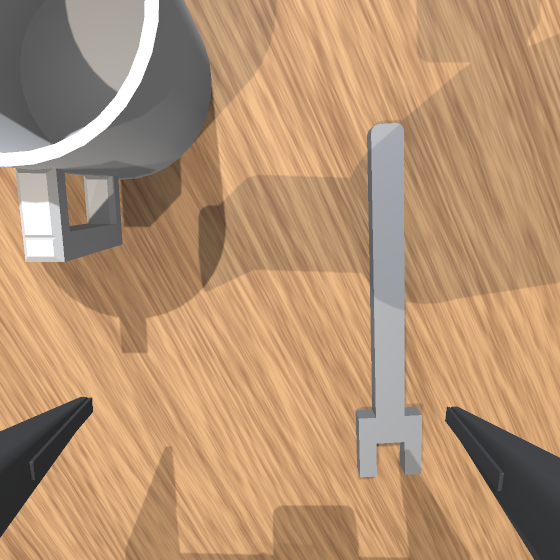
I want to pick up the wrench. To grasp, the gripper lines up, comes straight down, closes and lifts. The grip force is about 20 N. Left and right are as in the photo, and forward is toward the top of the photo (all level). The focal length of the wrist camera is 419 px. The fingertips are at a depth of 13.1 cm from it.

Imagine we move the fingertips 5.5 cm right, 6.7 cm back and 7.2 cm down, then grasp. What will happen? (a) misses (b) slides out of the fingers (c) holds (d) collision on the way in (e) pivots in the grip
c
